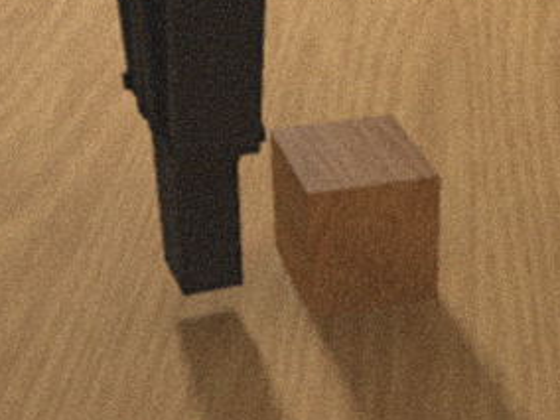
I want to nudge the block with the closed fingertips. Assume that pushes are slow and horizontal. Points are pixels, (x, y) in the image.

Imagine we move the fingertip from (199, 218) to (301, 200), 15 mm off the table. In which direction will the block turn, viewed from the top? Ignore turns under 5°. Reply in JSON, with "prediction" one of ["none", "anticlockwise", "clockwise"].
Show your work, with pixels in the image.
In the image, it goes mostly right.
The center of mass is at (352, 212). Projected to the push's height, it's at (353, 219).
The push's line passes above the center of mass.
Pushing right, above the center of mass, turns it clockwise.
Answer: {"prediction": "clockwise"}
